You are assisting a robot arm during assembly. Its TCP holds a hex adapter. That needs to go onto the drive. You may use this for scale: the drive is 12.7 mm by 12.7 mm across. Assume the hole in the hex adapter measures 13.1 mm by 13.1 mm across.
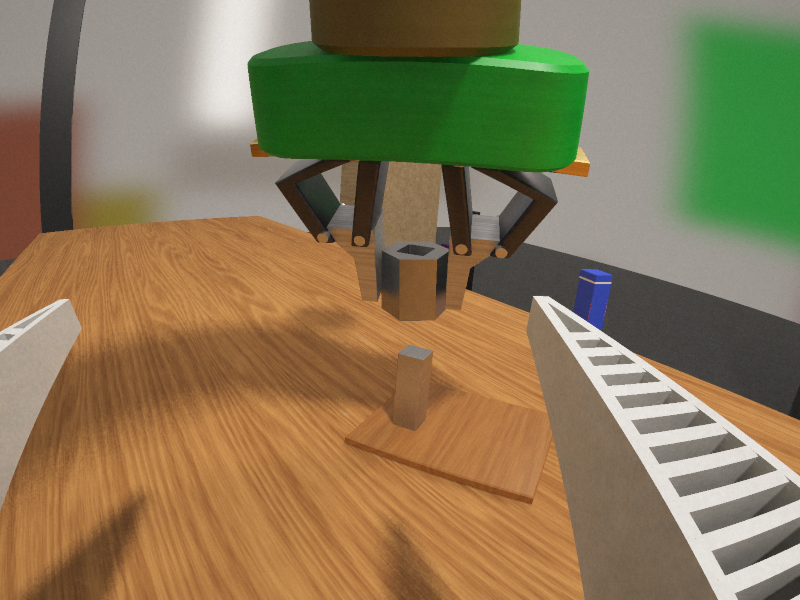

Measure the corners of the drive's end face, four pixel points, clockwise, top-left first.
[397, 353], [409, 344], [433, 350], [423, 360]
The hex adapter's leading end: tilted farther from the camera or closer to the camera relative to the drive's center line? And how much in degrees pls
farther, 7°
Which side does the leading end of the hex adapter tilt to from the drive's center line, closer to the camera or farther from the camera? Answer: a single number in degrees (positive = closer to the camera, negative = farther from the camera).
-7
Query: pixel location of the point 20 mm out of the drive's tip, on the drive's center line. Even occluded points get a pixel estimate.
[419, 310]
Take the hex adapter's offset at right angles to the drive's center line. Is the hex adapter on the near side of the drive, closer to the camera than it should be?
No
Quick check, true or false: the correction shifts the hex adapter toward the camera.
True
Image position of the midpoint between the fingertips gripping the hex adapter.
[414, 291]
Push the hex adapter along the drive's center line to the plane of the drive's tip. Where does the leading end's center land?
[411, 346]
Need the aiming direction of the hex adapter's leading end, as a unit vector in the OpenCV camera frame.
[-0.01, 0.92, 0.40]
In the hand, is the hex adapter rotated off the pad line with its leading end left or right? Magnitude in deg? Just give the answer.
right, 2°
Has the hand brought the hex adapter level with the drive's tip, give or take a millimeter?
no
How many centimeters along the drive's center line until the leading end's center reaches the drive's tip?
1.9 cm
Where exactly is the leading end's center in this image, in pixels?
[414, 308]
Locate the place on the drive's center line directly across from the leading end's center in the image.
[419, 312]
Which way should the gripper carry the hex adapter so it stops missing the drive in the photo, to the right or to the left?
It should carry it to the right.
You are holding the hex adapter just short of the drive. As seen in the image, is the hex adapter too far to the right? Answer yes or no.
No
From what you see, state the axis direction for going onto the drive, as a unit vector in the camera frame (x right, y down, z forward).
[-0.07, 0.95, 0.29]
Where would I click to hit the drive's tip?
[415, 352]
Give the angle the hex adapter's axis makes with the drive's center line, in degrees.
8°
